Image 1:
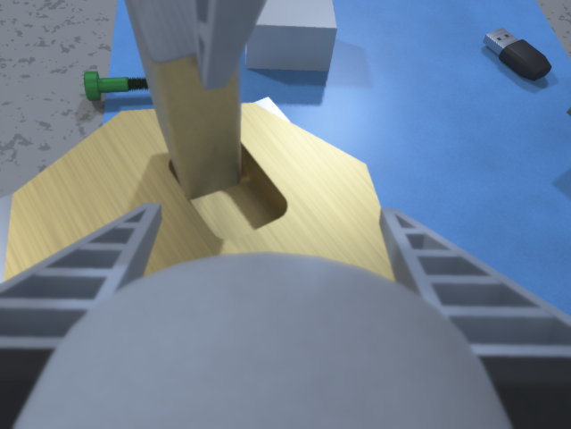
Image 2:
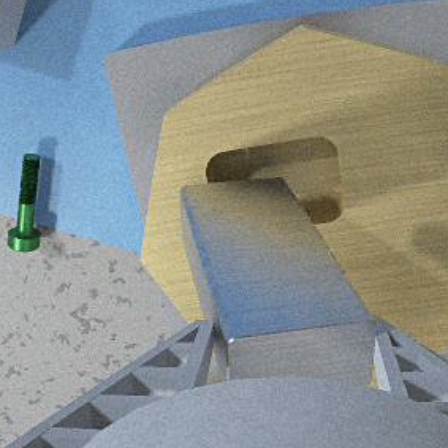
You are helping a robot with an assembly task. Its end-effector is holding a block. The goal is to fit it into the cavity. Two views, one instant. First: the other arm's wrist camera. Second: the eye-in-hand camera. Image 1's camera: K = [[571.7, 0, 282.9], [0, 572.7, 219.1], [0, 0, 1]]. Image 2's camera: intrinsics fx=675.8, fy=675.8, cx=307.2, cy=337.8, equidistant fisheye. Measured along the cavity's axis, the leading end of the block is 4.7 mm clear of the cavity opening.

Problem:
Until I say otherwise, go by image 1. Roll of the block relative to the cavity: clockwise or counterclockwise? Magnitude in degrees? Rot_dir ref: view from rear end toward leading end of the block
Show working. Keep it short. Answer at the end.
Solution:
Across its leading end, its midline runs from (171, 159) to (226, 141)
Matched to the cavity, that would run from (173, 163) to (224, 137)
So it's rolled about 10° clockwise
Answer: clockwise, 10°
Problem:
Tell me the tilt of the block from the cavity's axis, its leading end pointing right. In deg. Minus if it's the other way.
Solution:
2
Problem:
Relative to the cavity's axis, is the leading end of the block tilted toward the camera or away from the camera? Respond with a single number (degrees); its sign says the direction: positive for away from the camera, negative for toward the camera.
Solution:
17
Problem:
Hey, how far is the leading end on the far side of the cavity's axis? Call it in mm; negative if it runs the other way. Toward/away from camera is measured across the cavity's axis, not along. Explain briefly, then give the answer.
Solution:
Image 1: leading end at (198, 150), cavity at (227, 184)
Image 2: leading end at (233, 209), cavity at (275, 187)
Let g be the gap along the axis, d the offset away from image 1's camera, and s the offset to the right in image 1
s ≈ -8.1 mm
In image 1 it looks 9.7 mm out along the axis: 0.63 g + 0.78 d + 0.03 s = 9.7
In image 2 it looks -10.6 mm across the axis (right is positive): -0.97 d + 0.23 s = -10.6
Solving: g = 4.6 mm, d = 9.0 mm
Answer: 9.0
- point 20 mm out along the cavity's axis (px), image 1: (228, 136)
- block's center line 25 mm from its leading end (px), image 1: (192, 107)
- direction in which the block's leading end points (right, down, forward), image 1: [-0.07, 0.32, 0.95]
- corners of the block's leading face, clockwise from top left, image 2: (178, 185), (286, 176), (284, 232), (181, 243)
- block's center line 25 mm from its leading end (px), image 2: (253, 254)
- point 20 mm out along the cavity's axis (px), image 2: (273, 210)
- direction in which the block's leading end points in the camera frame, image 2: [-0.28, -0.58, 0.77]
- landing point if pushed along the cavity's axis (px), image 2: (234, 204)
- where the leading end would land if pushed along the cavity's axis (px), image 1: (199, 160)
